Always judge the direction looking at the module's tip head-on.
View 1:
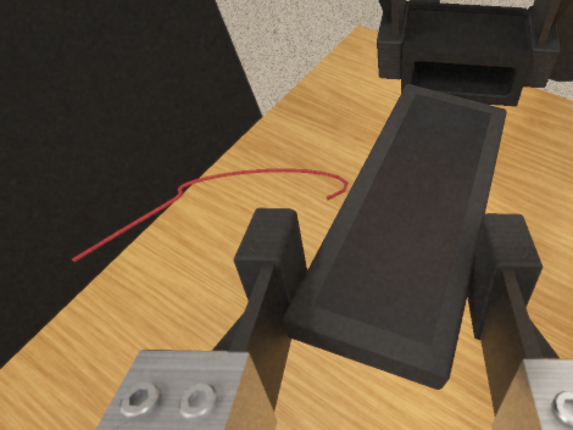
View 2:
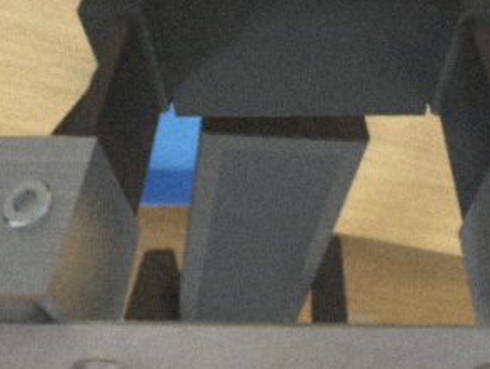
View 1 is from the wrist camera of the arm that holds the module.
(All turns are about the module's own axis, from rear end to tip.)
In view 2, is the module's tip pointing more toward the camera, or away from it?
Toward
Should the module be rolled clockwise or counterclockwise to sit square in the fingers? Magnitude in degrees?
Clockwise, 4°
